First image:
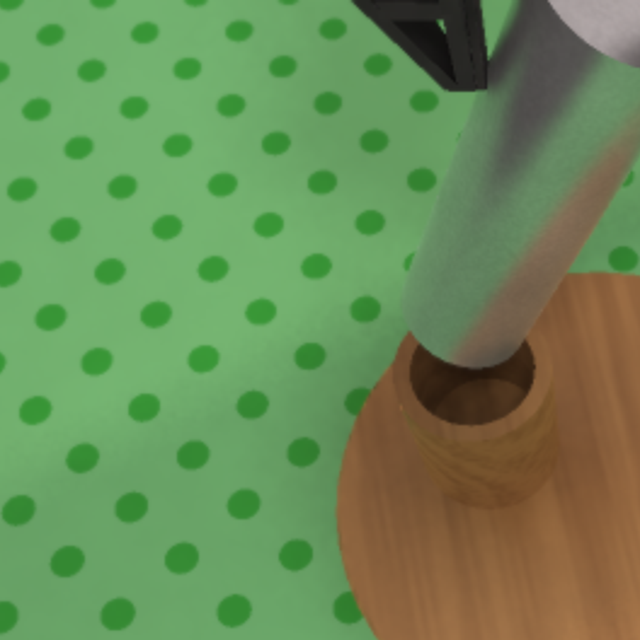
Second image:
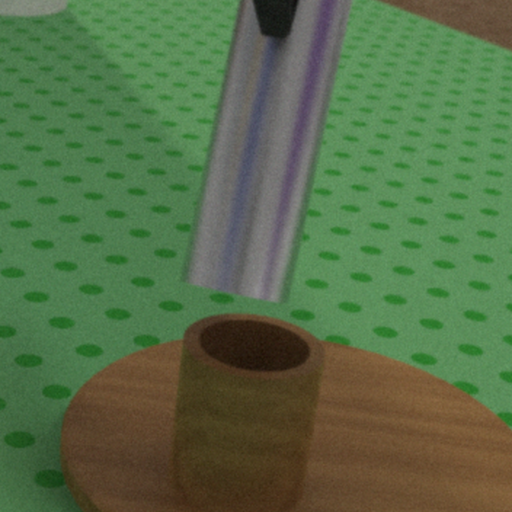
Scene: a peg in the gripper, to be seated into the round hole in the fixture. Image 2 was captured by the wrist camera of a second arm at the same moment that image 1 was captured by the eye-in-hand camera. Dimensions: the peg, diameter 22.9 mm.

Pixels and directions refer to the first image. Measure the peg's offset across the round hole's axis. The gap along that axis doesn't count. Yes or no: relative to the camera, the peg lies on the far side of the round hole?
Yes

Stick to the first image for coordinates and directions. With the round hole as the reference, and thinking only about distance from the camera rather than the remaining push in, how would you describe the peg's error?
Further from the camera than the target

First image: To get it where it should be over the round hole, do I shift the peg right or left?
left

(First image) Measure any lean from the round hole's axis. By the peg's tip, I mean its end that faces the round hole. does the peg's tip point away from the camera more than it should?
yes

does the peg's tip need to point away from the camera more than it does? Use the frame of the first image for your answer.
no

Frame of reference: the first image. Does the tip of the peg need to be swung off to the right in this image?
Yes.

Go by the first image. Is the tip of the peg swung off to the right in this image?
No.

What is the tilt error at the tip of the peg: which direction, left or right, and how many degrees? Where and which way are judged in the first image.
Left, 21.9°
